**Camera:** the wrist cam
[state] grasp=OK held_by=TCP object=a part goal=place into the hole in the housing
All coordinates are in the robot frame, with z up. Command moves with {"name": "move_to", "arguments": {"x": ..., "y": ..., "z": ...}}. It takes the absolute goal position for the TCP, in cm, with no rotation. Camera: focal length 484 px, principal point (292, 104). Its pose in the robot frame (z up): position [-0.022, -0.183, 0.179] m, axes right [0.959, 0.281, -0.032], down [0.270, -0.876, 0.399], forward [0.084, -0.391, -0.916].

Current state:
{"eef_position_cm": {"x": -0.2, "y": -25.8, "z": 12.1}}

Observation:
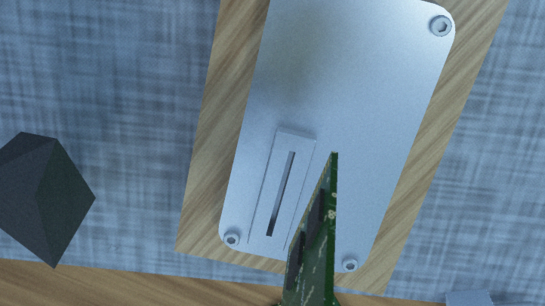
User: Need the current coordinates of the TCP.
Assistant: {"x": -0.2, "y": -25.8, "z": 12.1}
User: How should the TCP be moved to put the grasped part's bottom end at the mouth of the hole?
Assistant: {"name": "move_to", "arguments": {"x": -0.6, "y": -28.1, "z": 8.7}}
